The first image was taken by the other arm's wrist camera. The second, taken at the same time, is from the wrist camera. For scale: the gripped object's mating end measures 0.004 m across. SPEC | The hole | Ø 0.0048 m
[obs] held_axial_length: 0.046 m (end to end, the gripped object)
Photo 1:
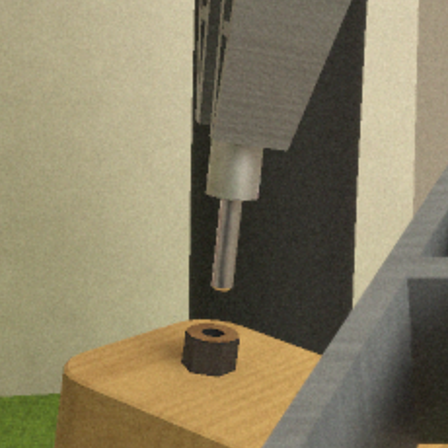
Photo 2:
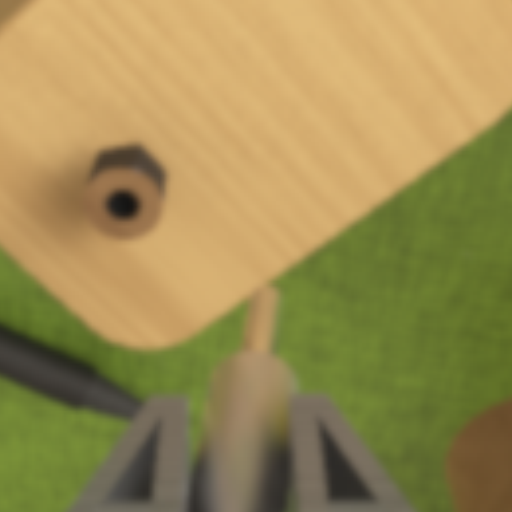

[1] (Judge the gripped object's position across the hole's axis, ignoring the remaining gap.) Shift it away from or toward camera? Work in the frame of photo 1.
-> Away
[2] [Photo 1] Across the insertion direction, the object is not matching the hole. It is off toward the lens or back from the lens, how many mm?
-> Toward the lens, 19.0 mm.
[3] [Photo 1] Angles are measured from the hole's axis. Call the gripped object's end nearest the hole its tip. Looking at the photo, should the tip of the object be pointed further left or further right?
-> It should be pointed further left.
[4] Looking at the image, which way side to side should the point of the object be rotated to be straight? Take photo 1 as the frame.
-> Left
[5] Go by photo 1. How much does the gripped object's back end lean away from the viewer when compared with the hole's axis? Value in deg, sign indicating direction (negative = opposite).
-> +6
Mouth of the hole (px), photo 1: x=213, y=332
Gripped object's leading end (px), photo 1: x=221, y=289
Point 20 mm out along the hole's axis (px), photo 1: x=226, y=239
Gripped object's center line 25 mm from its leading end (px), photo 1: x=236, y=158
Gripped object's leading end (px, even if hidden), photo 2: x=267, y=296
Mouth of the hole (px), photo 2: x=123, y=205
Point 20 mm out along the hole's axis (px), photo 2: x=110, y=287
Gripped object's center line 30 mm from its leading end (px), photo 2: x=243, y=458
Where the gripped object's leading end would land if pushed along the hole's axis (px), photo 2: x=264, y=231
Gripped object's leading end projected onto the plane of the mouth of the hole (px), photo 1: x=210, y=367
